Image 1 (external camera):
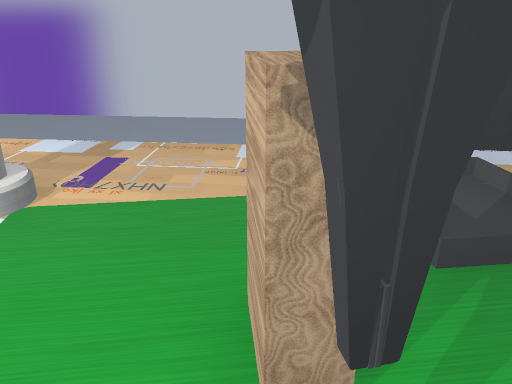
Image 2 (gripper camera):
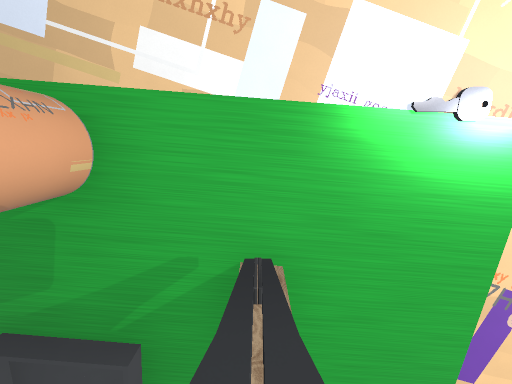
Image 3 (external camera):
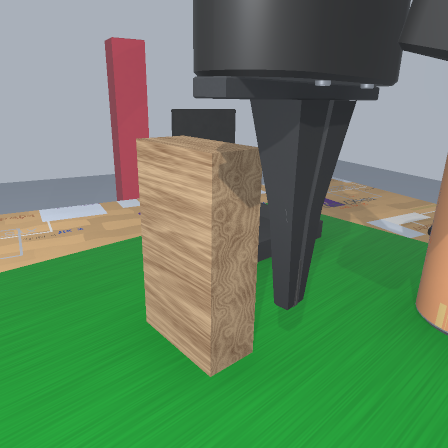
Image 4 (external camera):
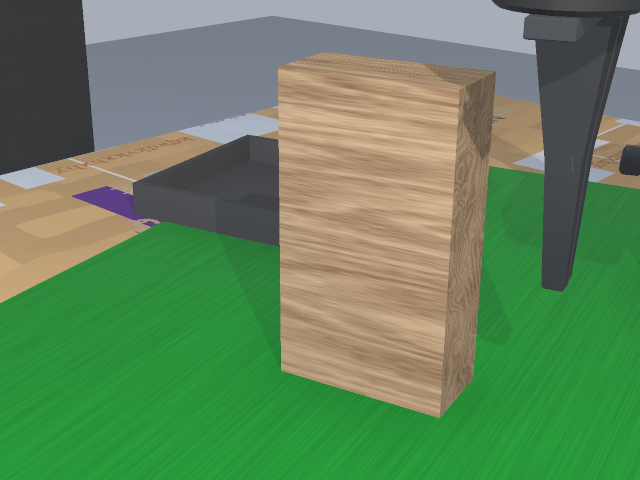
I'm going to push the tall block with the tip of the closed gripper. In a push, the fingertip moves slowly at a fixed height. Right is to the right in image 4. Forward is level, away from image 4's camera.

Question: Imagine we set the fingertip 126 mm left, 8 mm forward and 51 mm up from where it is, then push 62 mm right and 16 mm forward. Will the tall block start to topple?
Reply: Yes
